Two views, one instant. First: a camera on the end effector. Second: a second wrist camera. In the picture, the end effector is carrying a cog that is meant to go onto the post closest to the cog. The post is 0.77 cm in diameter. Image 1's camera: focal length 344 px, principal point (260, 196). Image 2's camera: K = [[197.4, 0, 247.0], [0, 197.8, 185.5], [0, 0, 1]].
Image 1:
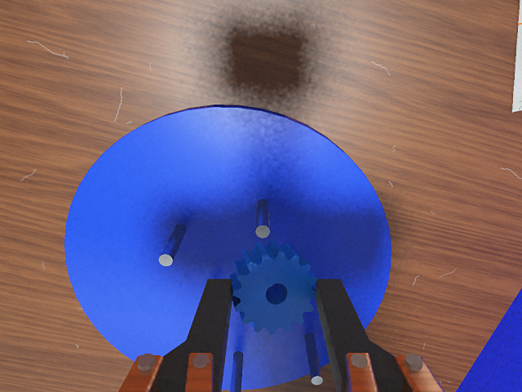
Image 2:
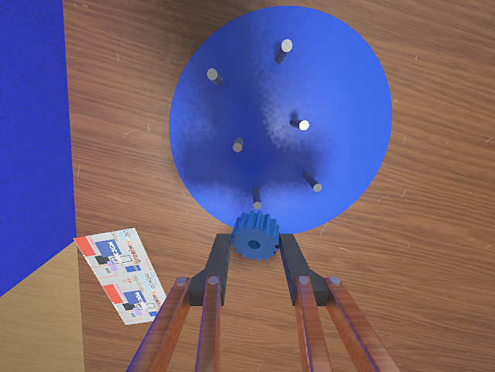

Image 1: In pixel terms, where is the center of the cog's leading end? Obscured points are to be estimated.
(268, 277)

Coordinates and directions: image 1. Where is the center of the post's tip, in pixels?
(262, 231)

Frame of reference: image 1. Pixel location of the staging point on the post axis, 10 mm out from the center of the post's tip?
(262, 240)

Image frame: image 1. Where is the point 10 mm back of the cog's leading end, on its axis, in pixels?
(273, 287)

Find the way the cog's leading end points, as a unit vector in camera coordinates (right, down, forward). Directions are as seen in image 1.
[-0.19, -0.16, 0.97]

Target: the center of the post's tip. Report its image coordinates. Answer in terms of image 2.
(257, 205)

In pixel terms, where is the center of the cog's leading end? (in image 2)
(257, 227)

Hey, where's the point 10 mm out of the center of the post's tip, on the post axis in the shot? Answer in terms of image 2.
(258, 210)

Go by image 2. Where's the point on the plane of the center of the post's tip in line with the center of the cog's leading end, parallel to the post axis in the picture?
(255, 203)

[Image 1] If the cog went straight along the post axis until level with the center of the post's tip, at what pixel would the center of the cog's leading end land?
(266, 234)

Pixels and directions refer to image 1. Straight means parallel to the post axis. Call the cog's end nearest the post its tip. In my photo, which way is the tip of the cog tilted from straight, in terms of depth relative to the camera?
Away from the camera

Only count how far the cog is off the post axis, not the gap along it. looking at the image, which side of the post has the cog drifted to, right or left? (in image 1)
right

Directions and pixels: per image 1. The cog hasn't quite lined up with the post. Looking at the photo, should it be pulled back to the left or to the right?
It should be pulled back to the left.

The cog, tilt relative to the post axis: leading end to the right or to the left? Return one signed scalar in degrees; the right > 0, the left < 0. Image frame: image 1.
-11

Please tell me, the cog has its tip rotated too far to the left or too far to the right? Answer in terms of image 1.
Too far to the left.

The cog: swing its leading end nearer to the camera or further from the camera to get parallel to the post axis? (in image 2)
Further
